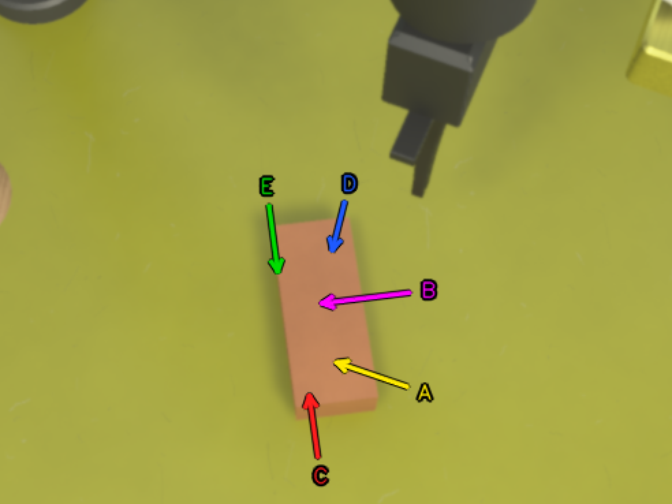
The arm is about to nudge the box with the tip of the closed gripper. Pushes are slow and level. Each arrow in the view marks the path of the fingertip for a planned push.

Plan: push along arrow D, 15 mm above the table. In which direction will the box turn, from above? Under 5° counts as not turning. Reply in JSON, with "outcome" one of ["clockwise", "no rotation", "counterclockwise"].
{"outcome": "no rotation"}
